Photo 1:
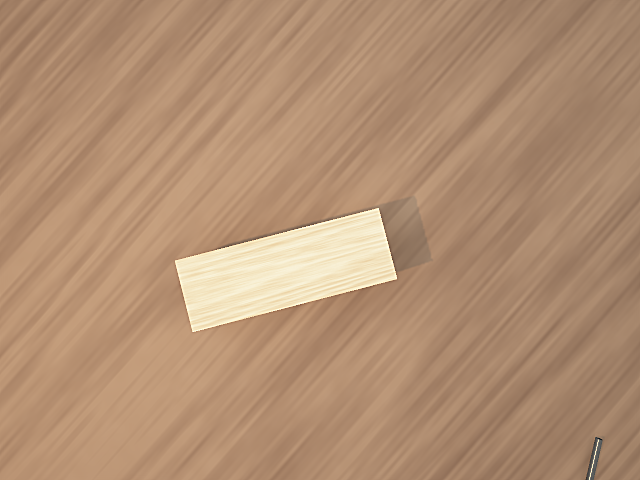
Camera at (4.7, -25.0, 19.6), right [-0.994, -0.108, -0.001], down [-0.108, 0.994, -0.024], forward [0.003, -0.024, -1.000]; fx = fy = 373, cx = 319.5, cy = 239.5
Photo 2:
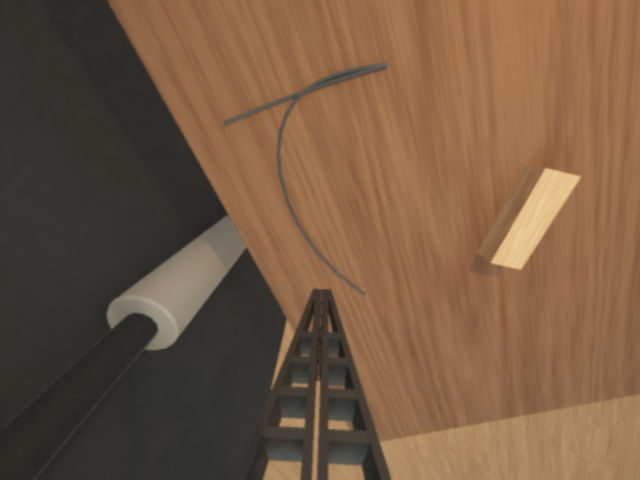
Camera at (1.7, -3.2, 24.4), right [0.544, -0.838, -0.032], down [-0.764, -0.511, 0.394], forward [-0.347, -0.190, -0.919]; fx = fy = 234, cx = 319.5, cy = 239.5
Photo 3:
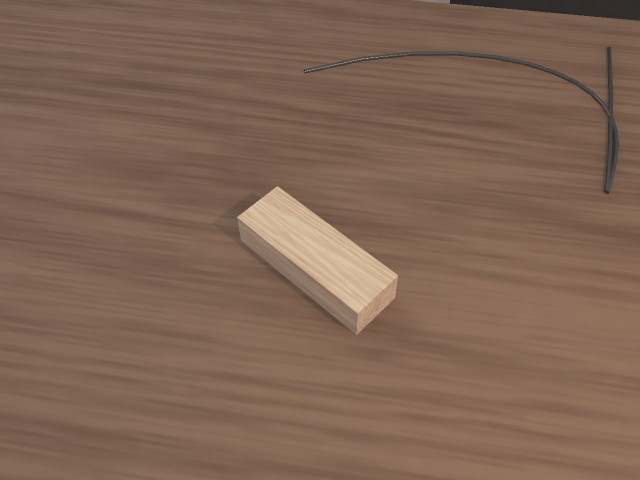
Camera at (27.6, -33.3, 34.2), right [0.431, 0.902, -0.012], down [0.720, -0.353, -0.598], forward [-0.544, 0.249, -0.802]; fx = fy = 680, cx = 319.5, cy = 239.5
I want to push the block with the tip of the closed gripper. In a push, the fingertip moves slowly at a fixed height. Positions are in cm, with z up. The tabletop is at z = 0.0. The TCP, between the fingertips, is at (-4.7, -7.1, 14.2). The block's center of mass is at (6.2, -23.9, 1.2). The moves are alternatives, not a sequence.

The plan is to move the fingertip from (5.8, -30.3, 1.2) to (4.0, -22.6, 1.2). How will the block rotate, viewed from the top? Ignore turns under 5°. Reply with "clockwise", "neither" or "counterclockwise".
clockwise

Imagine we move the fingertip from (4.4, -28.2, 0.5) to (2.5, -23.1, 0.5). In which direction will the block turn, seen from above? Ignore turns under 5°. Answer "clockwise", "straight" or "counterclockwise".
clockwise

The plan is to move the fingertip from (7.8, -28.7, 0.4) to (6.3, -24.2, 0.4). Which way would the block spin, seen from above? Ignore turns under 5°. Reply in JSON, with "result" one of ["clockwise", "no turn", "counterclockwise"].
{"result": "no turn"}

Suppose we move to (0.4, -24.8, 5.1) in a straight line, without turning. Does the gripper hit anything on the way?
No.

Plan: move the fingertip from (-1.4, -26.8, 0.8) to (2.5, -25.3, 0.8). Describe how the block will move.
It slides along with almost no turn.

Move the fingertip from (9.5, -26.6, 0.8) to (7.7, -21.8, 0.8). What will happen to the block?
It slides, and turns counterclockwise by about 40° (seen from above).

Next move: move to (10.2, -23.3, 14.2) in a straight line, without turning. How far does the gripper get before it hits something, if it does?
All the way

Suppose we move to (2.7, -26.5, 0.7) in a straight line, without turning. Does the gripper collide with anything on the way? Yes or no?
Yes
